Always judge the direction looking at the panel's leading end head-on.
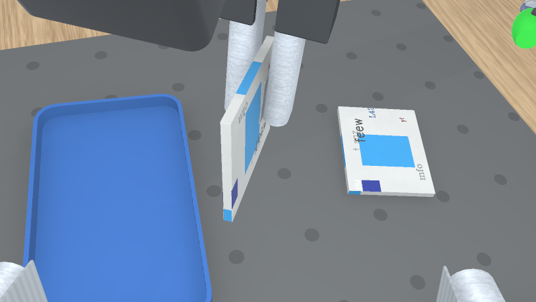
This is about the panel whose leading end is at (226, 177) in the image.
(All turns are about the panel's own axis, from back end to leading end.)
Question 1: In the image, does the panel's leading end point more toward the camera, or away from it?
toward
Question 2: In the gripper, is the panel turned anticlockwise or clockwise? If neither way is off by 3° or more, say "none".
anticlockwise
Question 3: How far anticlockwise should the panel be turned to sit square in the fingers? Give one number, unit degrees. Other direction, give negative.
-4.4
